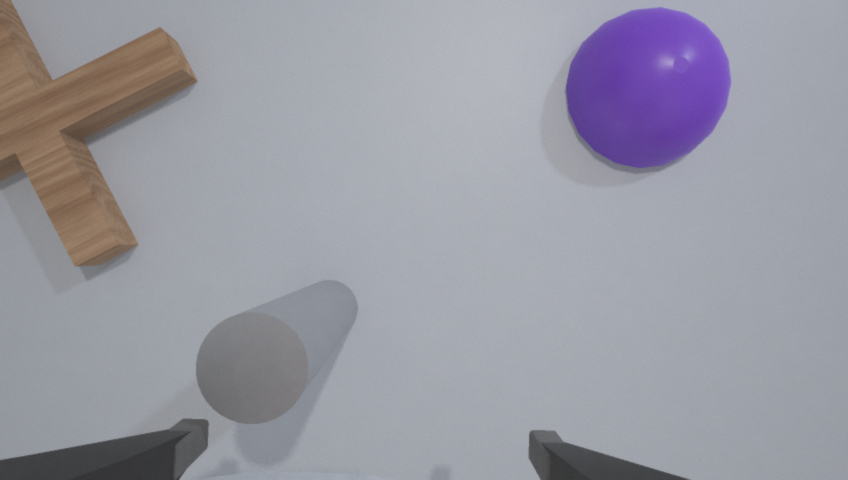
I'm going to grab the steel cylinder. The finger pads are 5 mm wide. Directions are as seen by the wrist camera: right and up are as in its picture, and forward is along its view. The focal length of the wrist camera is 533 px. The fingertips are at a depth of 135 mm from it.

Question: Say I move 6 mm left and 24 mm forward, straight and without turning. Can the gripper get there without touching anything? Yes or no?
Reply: Yes
